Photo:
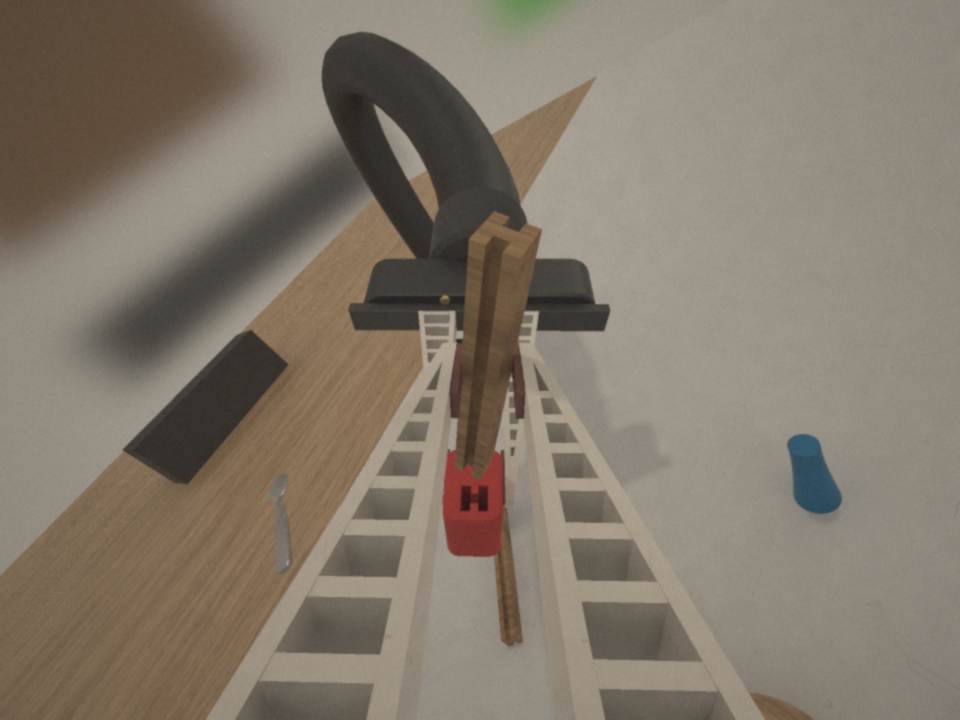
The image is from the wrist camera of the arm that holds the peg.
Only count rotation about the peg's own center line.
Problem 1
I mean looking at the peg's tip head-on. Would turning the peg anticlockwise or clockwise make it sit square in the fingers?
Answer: clockwise
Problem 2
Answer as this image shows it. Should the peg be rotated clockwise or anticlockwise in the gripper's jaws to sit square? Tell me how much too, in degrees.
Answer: anticlockwise, 27°
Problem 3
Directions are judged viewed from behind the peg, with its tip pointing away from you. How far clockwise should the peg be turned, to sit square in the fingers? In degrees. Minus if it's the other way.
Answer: -27
